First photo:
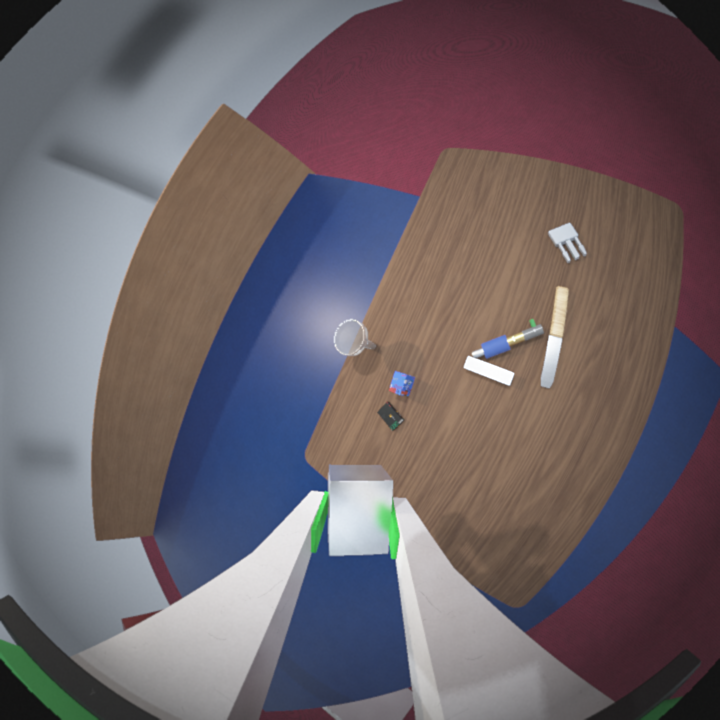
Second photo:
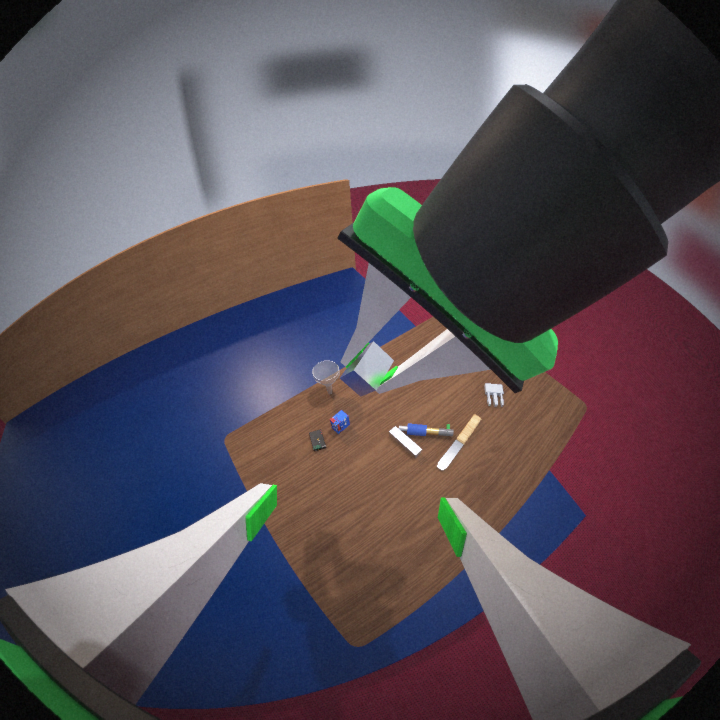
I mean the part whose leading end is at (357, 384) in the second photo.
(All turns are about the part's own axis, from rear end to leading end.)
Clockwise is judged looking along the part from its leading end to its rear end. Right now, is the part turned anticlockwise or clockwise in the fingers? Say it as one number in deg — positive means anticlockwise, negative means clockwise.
-8.5

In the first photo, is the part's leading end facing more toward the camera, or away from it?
away

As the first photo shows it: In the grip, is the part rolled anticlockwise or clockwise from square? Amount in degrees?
8.5° anticlockwise

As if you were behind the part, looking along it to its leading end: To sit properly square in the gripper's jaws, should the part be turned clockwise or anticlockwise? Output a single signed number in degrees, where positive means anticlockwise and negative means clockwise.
-8.5
